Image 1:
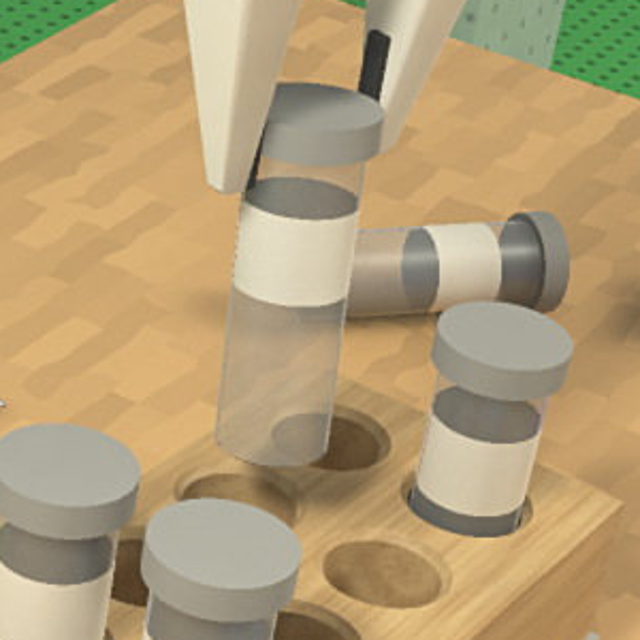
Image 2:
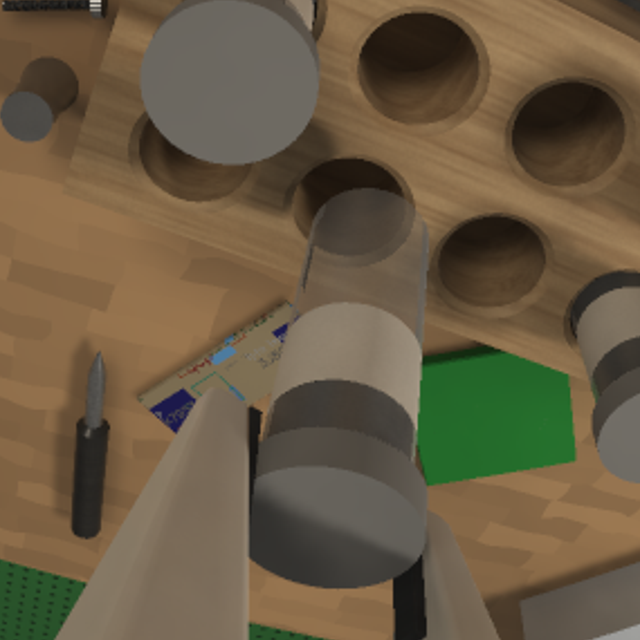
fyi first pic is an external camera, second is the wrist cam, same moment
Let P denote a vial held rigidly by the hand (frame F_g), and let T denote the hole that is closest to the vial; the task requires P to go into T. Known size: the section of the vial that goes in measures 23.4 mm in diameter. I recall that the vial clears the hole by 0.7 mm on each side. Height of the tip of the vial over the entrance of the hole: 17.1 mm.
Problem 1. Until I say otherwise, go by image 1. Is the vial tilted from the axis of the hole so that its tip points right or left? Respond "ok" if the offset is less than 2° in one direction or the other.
right
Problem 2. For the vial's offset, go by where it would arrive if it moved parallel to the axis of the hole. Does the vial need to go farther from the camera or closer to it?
Farther from the camera, by 4.6 mm.
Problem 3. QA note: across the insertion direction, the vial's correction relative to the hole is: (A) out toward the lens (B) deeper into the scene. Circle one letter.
B
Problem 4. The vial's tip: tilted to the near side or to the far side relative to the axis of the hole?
near side
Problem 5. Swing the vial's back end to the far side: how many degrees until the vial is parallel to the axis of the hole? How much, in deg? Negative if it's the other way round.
-5.7
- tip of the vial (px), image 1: (270, 445)
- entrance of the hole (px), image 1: (240, 497)
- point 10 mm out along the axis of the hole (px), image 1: (247, 458)
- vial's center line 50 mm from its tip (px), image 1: (297, 220)
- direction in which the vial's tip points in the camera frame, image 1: [-0.06, 0.89, 0.45]
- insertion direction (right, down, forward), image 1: [-0.09, 0.83, 0.55]
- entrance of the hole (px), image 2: (348, 212)
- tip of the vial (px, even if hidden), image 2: (370, 235)
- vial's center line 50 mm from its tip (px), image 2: (343, 413)
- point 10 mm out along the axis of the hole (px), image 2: (348, 236)
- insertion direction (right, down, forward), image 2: [0.01, -0.60, 0.80]
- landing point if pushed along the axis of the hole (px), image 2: (369, 194)
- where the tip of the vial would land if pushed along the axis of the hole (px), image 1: (257, 513)
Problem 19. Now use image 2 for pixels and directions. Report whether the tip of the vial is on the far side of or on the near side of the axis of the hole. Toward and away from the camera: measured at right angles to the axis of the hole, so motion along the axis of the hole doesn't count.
near side
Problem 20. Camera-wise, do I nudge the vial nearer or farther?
farther
